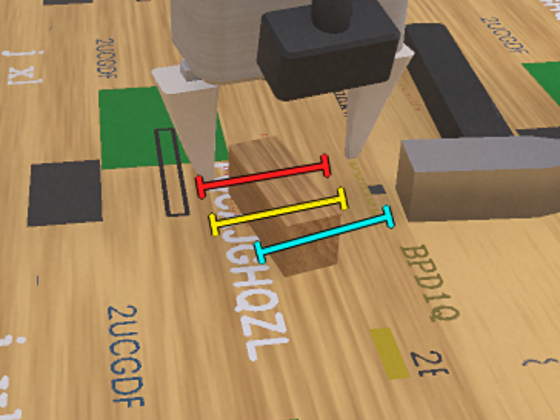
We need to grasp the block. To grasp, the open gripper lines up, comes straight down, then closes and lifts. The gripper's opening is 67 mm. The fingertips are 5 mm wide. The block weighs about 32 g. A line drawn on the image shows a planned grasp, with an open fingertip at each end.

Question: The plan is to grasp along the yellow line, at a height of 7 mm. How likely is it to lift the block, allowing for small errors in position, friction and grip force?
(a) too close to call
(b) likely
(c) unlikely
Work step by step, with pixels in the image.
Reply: Open fingertips: (213, 224) and (342, 198)
Way in: clear.
The fingers overlap it by 22 mm from their tips.
Width at the pads: 25 mm
Once gripped, the pads press on it head-on.
Weight: about 32 g
Center of mass: (280, 202), 3 mm horizontally from the middle of where it's gripped
The pads can hold that.
Answer: b
